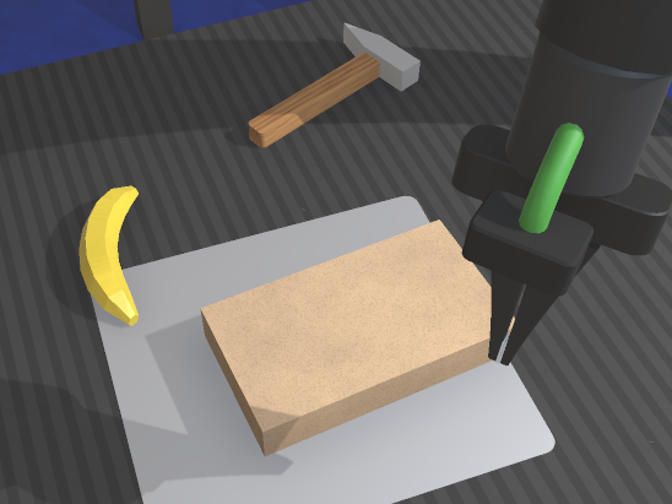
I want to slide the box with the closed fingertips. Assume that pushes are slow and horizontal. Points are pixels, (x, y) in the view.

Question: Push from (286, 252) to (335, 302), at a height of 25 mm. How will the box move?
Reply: It slides along with almost no turn.
